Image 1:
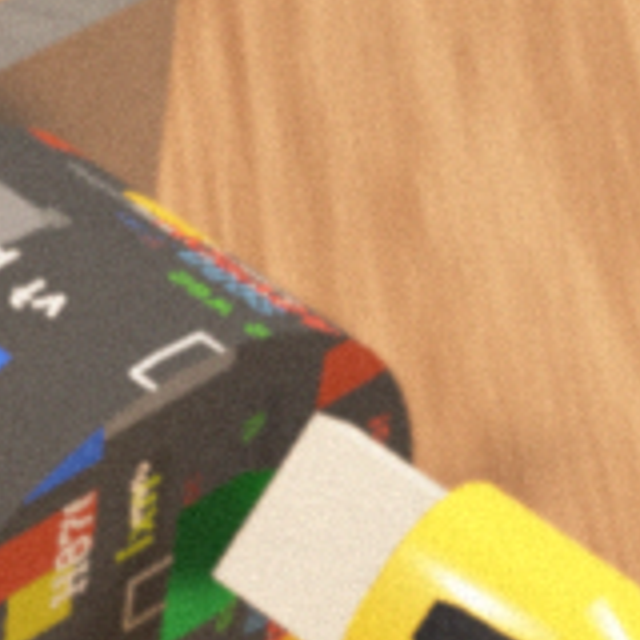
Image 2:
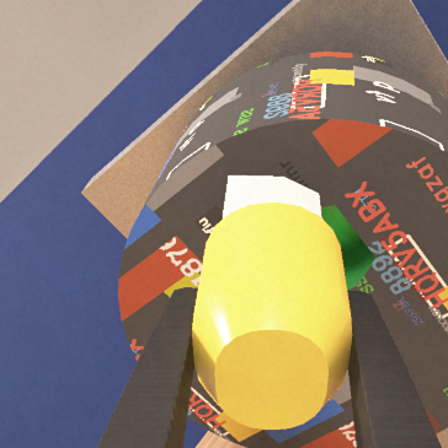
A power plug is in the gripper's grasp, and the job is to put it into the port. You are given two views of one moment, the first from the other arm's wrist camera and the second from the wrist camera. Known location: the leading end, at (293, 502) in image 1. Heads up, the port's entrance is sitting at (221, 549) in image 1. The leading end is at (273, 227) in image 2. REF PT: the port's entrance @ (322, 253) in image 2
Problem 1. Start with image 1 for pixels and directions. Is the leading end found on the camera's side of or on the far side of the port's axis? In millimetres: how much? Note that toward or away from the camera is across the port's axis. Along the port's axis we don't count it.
Camera's side, 9.3 mm
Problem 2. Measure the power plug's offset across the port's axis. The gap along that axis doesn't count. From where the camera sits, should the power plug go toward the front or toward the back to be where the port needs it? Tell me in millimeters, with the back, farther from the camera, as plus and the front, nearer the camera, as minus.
+9.3 mm
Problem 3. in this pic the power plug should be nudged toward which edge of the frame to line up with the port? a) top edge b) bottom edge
b
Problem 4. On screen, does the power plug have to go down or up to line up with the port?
Down
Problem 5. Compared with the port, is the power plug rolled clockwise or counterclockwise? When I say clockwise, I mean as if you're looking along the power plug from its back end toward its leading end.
Clockwise
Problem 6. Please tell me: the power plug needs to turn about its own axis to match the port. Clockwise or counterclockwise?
Counterclockwise
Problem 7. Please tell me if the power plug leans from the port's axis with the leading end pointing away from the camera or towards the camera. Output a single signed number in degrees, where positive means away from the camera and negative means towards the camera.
-4
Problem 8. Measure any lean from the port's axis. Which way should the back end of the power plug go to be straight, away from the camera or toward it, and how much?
Toward the camera, 4 degrees.
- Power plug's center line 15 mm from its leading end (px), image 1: (422, 594)
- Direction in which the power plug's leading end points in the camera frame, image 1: [-0.71, -0.55, 0.43]
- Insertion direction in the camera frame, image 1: [-0.68, -0.54, 0.50]
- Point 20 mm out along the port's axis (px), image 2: (319, 320)
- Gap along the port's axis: 7.9 mm
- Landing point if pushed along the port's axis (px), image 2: (276, 205)
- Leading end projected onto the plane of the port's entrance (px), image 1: (229, 457)
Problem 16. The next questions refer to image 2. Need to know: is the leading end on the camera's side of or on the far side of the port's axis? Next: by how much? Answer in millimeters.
Camera's side, 8.2 mm
